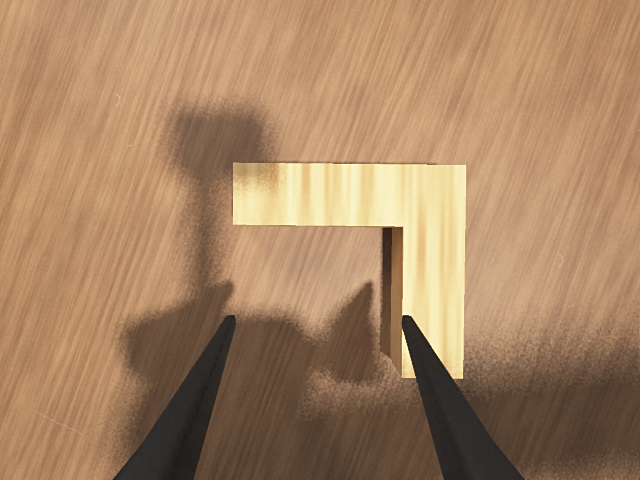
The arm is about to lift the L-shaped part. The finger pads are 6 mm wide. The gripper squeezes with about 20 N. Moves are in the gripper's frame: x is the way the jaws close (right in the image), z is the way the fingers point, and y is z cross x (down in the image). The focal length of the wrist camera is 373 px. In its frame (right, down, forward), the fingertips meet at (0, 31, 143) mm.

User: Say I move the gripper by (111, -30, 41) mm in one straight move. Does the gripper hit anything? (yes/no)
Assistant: yes

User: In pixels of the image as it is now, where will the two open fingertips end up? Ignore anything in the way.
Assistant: (495, 208) and (637, 208)

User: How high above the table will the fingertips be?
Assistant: 15 mm
